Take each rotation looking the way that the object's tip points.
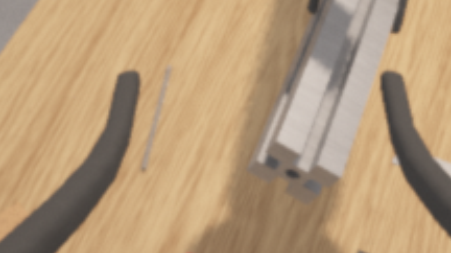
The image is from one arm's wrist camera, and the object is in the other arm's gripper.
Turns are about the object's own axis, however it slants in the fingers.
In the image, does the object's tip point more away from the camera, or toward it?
toward
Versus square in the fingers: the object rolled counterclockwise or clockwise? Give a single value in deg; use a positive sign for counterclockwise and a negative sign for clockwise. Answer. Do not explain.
24.8
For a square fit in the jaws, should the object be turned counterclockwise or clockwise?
clockwise
